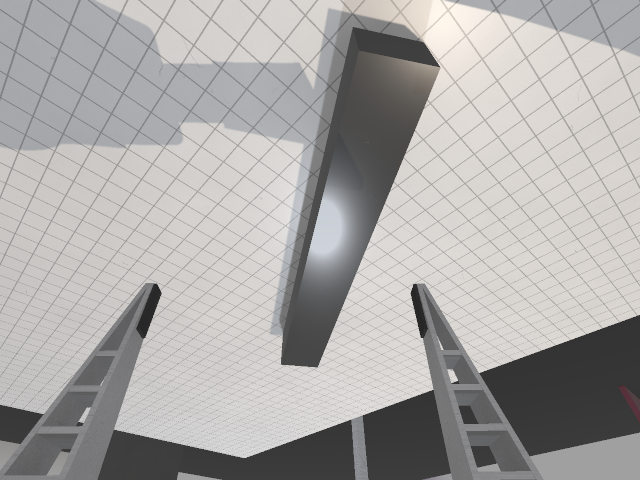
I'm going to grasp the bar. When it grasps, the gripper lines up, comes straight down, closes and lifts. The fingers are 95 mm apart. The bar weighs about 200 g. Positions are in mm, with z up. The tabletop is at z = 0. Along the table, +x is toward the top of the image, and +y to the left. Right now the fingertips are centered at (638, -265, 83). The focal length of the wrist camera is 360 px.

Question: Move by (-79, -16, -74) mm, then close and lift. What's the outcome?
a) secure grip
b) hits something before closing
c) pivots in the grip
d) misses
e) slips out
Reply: a

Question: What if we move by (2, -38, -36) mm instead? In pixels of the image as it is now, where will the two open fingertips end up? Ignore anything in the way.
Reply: (268, 217) and (481, 218)

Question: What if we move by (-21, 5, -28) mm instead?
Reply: (181, 266) and (382, 266)
